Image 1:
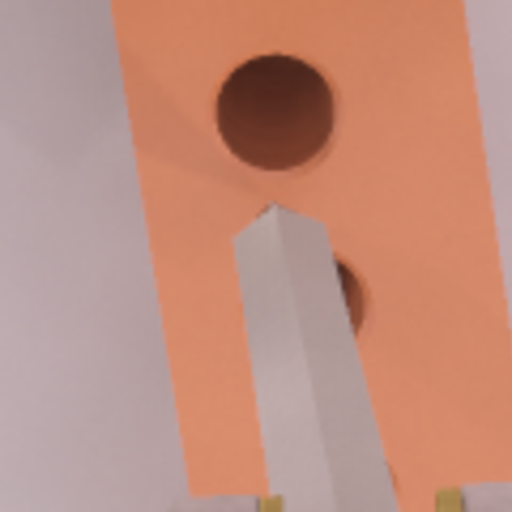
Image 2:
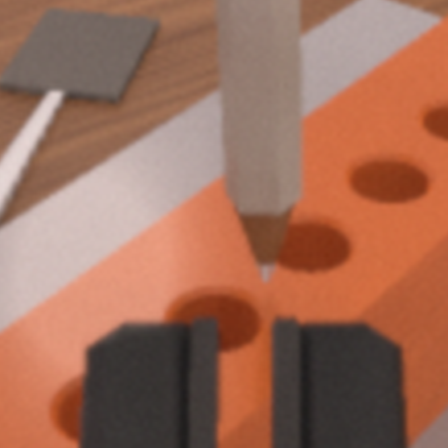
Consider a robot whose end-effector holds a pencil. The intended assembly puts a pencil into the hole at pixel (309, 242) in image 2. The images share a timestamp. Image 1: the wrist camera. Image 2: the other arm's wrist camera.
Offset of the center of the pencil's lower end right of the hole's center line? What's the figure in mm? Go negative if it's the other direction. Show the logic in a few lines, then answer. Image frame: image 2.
Leading end at (266, 279), hole at (309, 242)
Gap along the axis ≈ 1.5 mm
Pushed straight in, it lands at (266, 289)
Its miss has a component of 41.8 px left
Scale that way ≈ 8.01 px/mm
Offset = 41.8 / 8.01 = 5.2 mm
Answer: -5.2
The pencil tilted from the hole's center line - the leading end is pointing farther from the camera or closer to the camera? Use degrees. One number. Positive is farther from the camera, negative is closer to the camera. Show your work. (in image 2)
Leading end at (266, 279)
30 mm back along its center line: (259, 55)
If it were straight, that would be at (266, 61)
The difference has a component of 6.0 px farther from the camera
At about 4.54 px/mm, that's 6.0 / 4.54 = 1.3 mm
Its back end leans asin(1.3 / 30) = 2° that way, so its leading end points closer to the camera
Answer: -2
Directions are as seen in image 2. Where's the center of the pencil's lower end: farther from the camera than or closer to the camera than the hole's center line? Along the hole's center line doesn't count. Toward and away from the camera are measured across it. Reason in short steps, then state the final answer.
Image 2: leading end at (266, 279), hole at (309, 242)
Image 1: leading end at (272, 206), hole at (305, 311)
Let g be the gap along the axis, d the offset away from image 2's camera, and s the offset to the right in image 2
s ≈ -5.2 mm
In image 2 it looks -4.6 mm out along the axis: 0.8 g + 0.6 d + 0.01 s = -4.6
In image 1 it looks -2.1 mm across the axis (right is positive): 0.64 d - 0.77 s = -2.1
Solving: g = 1.5 mm, d = -9.5 mm
Answer: Closer
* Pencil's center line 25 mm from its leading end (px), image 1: (294, 316)
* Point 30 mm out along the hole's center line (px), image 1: (318, 456)
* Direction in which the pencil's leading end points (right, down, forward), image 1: [-0.07, -0.13, 0.99]
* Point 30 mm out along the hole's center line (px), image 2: (313, 31)
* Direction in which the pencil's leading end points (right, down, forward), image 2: [0.00, 0.84, 0.55]
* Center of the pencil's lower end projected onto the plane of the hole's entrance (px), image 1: (272, 201)
